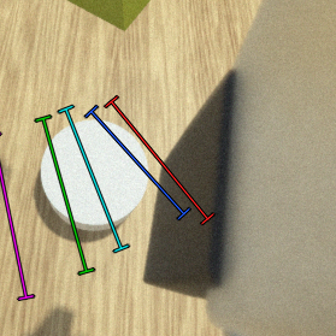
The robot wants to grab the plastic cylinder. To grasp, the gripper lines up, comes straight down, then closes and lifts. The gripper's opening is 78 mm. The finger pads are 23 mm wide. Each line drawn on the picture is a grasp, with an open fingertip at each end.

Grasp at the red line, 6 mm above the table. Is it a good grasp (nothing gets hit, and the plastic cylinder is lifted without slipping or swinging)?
No.
